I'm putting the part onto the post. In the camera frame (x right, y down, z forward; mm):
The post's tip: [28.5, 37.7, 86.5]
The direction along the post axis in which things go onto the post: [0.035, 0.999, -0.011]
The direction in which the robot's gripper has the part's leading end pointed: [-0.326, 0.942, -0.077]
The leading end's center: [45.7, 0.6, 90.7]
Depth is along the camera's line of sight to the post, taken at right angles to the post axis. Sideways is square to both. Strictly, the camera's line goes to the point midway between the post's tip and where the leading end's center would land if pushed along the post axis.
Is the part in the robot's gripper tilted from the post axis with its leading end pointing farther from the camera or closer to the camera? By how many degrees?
12.0 degrees closer

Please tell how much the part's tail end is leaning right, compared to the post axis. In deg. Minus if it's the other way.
17.8

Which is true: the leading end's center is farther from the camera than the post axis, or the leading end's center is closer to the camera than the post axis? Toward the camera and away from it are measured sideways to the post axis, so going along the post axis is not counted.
Farther

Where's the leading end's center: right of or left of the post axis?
Right
